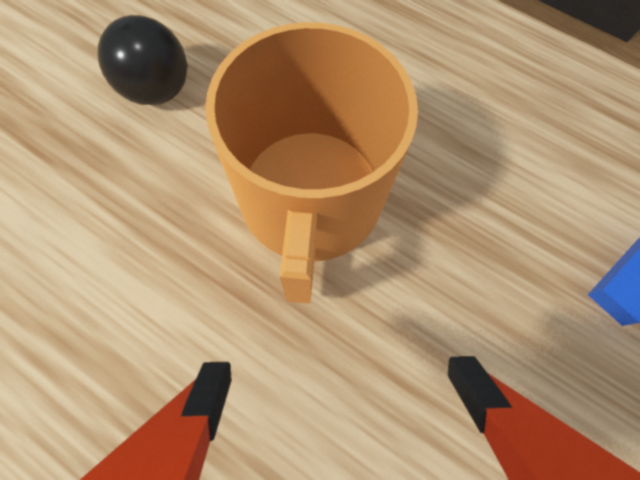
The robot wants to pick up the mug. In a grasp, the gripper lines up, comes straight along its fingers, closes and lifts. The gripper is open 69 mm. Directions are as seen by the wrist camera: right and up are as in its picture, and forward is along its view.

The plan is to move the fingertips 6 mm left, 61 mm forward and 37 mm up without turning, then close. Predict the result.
It's held firmly, and lifts cleanly.

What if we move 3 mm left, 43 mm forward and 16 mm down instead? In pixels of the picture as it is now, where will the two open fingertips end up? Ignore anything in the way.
(246, 375) and (408, 371)

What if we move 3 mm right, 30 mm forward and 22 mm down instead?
(256, 401) and (430, 396)
